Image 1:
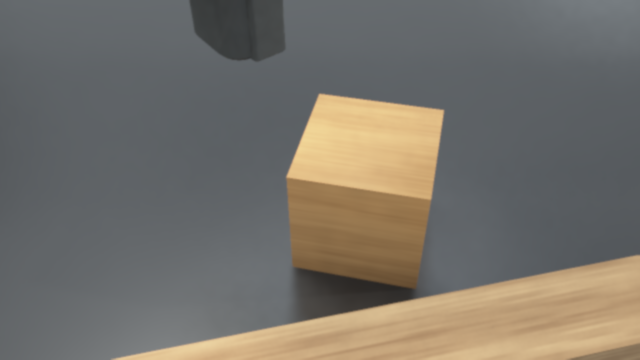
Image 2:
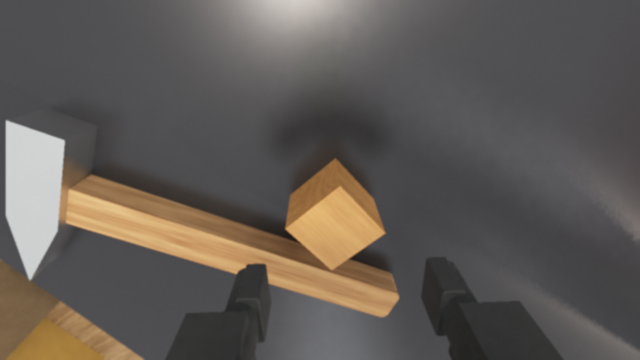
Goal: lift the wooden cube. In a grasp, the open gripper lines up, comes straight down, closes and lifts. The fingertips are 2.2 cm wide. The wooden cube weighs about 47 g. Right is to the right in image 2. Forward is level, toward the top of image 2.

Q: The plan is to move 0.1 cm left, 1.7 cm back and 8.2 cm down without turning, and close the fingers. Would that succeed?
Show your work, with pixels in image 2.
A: Open fingertips: [284, 219] and [382, 215]
Their height above the table: 1.0 cm
Way in: clear.
The fingers overlap it by 3.3 cm from their tips.
Width at the pads: 5.7 cm
Once gripped, the pads press on it about 15° from head-on.
Weight: about 47 g
Center of mass: [333, 212], 1.1 cm horizontally from the middle of where it's gripped
The pads can hold that.
Answer: Yes.
